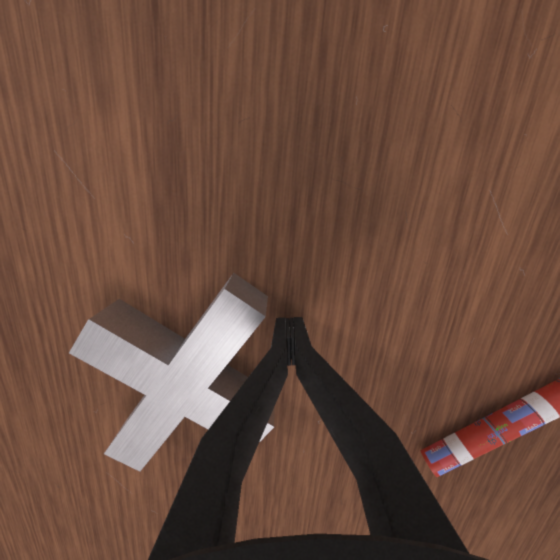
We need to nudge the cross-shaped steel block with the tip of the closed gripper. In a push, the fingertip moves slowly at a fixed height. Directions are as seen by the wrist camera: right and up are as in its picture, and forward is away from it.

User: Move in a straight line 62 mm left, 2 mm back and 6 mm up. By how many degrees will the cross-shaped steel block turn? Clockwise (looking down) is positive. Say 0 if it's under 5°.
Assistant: -37

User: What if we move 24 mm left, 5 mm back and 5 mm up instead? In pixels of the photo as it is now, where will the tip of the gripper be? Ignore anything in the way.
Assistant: (246, 323)

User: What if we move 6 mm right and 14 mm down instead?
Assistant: (299, 354)
